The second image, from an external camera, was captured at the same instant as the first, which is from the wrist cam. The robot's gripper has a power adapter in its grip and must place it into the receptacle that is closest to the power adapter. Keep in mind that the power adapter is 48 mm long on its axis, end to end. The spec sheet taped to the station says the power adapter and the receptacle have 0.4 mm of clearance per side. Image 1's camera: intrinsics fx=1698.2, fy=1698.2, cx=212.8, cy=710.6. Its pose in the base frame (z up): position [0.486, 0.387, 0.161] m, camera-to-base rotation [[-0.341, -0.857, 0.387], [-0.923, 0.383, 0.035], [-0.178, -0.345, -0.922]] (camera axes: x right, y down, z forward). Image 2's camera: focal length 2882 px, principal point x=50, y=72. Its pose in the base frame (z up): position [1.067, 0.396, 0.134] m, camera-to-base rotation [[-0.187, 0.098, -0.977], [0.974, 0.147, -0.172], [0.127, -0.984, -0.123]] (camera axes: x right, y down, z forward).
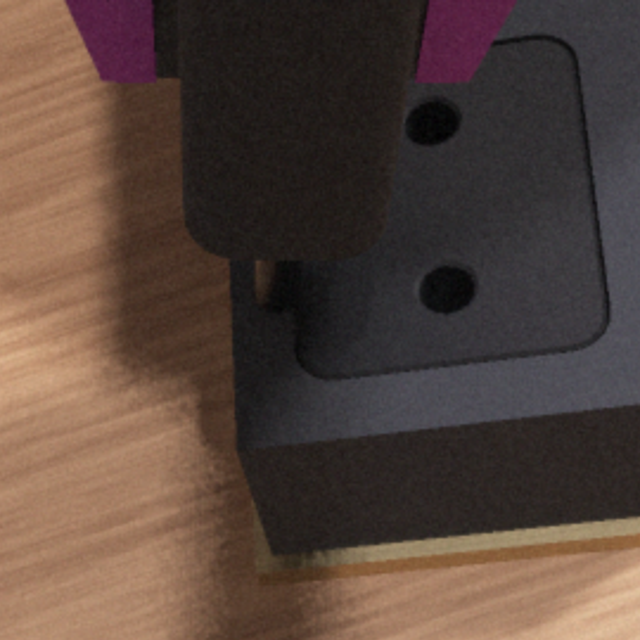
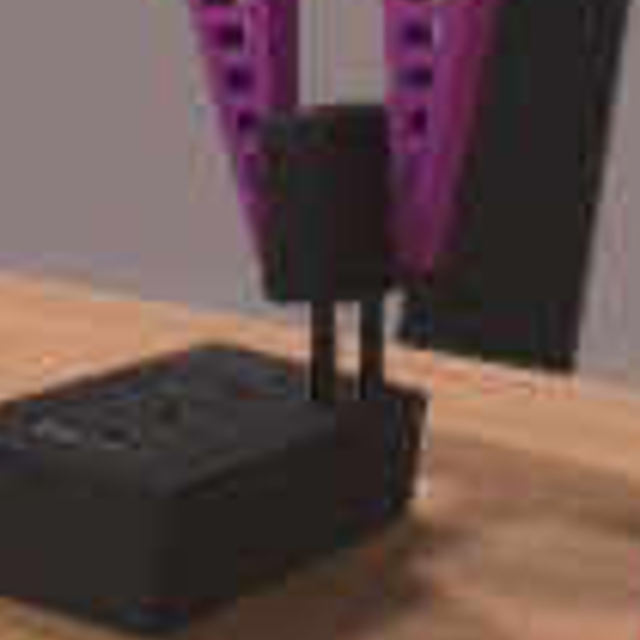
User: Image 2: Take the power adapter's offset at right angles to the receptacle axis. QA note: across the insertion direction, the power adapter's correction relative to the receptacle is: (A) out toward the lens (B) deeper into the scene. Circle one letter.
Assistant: B

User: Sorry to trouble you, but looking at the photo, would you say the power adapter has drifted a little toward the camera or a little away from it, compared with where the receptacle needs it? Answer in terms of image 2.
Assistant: toward

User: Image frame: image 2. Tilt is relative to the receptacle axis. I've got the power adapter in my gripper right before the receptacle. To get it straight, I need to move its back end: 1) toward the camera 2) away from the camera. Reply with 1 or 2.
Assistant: 1

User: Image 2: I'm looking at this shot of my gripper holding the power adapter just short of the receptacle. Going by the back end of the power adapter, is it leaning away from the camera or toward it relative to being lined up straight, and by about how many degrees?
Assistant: Away from the camera, 4°

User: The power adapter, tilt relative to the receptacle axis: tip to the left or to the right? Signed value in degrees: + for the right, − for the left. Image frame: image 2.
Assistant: +9

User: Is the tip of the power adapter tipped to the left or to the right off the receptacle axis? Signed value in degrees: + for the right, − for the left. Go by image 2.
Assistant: +9

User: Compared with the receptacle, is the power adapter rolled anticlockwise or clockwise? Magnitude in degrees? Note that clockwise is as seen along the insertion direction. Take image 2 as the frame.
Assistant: 2 degrees clockwise

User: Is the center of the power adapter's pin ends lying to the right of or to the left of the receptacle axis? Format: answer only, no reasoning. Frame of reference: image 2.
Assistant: right

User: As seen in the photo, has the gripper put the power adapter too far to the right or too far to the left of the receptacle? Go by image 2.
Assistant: It has put it too far to the right.
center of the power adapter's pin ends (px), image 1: x=275, y=212
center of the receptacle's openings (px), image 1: x=438, y=202
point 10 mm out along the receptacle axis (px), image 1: x=432, y=132
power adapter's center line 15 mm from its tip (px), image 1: x=281, y=104
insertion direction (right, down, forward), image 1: [0.18, 0.34, 0.92]
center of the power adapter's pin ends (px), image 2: x=349, y=396
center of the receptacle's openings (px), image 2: x=267, y=384
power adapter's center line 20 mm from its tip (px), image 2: x=346, y=277
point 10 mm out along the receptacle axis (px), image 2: x=275, y=327
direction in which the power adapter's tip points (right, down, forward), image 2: [0.03, 1.00, 0.03]
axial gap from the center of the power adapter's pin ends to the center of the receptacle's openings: 1.5 mm
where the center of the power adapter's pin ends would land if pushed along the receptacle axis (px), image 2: x=348, y=405
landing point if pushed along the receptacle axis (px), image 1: x=278, y=222
